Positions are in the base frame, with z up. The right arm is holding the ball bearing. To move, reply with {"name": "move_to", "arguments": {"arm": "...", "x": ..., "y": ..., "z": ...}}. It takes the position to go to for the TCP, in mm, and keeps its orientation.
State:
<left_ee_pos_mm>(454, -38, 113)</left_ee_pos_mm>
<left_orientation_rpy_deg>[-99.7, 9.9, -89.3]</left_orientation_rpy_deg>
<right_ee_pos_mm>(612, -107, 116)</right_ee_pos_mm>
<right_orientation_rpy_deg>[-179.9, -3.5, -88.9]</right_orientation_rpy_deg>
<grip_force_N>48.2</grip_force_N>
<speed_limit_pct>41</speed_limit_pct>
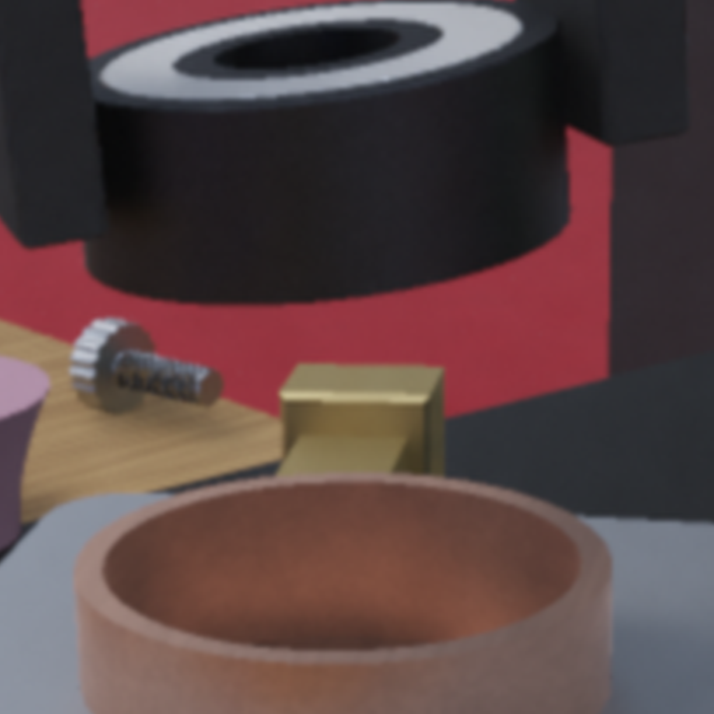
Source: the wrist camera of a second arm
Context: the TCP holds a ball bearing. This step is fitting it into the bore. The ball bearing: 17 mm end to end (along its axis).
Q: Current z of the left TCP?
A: 113 mm
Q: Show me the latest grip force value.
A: 48.2 N
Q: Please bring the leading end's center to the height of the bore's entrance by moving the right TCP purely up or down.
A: {"name": "move_to", "arguments": {"arm": "right", "x": 612, "y": -107, "z": 86}}
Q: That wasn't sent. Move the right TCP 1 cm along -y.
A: {"name": "move_to", "arguments": {"arm": "right", "x": 612, "y": -117, "z": 116}}
